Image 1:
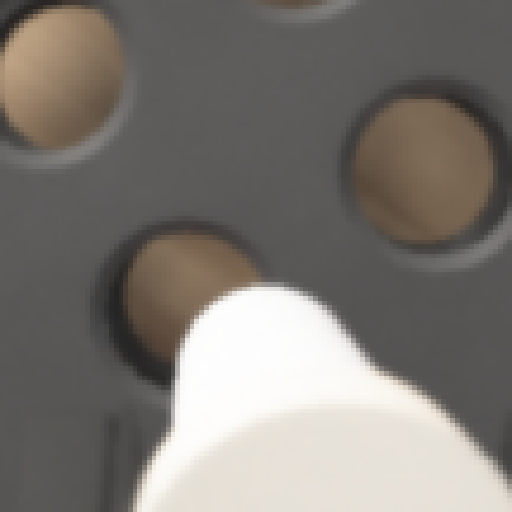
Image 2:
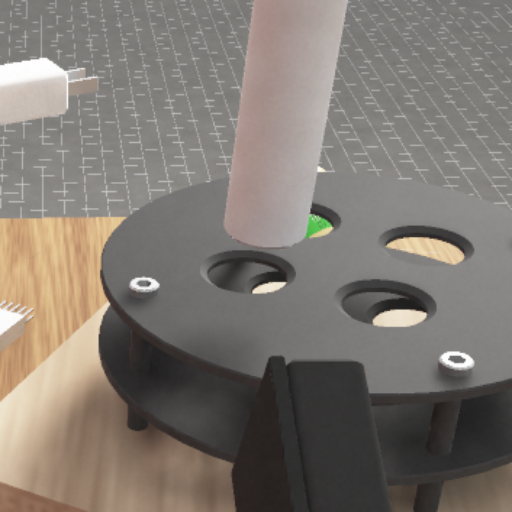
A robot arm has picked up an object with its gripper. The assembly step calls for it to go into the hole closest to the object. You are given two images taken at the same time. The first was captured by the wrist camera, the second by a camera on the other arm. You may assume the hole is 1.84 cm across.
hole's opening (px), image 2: (247, 271)
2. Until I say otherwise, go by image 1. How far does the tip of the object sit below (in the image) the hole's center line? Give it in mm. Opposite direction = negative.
4.3
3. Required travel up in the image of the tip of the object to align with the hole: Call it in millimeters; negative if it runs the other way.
4.3
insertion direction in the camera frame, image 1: [0.00, -0.23, 0.97]
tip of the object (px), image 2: (264, 231)
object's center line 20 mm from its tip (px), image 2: (277, 146)
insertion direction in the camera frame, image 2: [0.03, 0.82, 0.57]
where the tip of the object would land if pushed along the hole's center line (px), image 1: (268, 353)
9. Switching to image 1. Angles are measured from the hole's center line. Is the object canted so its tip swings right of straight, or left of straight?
Left
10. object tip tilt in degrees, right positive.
-3
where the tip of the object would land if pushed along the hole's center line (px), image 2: (258, 291)
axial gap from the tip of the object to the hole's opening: 14.8 mm
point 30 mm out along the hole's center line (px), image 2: (259, 147)
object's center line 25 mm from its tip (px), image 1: (278, 414)
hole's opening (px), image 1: (186, 315)
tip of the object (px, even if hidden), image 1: (266, 373)
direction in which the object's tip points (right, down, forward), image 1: [-0.06, -0.23, 0.97]
